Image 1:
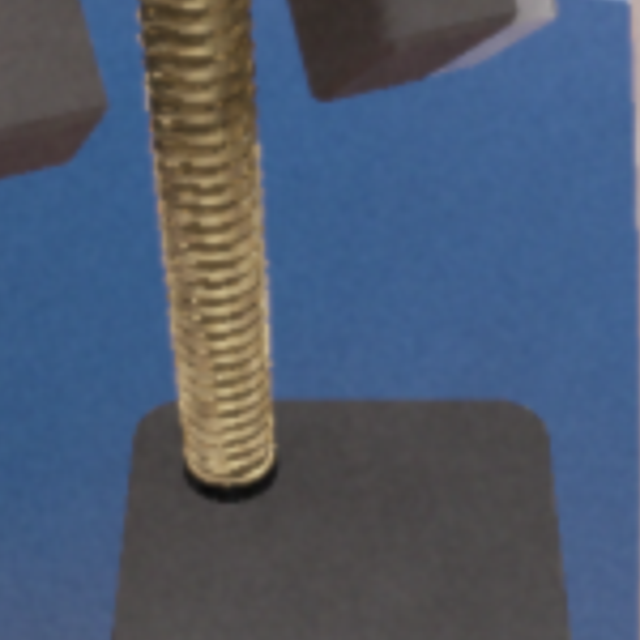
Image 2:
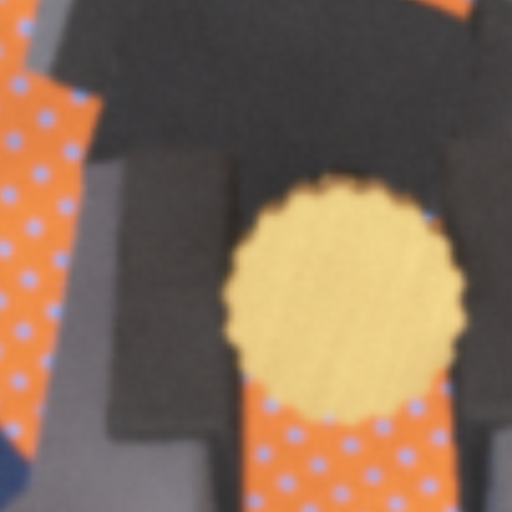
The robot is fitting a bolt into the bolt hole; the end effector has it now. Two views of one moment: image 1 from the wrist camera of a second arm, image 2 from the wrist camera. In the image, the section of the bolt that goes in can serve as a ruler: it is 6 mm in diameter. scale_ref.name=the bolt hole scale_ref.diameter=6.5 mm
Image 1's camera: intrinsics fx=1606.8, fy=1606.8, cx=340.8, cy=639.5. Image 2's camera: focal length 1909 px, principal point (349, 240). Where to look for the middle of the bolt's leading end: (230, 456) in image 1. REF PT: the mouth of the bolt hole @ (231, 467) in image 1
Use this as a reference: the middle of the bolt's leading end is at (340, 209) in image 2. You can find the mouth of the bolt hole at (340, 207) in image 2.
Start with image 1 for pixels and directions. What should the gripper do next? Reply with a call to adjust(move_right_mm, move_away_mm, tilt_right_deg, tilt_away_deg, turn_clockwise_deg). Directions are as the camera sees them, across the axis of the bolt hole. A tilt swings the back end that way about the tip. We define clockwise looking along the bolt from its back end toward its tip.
adjust(0.0, 0.0, 0, 0, 0)

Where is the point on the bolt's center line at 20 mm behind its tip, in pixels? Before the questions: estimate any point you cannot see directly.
(210, 209)

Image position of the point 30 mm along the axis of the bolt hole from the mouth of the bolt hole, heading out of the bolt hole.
(199, 70)

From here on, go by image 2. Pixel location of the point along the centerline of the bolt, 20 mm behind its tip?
(342, 245)

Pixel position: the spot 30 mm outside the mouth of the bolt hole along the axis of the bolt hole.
(342, 264)

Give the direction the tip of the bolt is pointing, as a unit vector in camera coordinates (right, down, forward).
[-0.01, -0.14, 0.99]

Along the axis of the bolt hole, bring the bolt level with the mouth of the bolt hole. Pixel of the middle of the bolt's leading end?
(340, 207)

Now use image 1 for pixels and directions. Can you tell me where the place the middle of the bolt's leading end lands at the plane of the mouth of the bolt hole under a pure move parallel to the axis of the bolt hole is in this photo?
(231, 467)
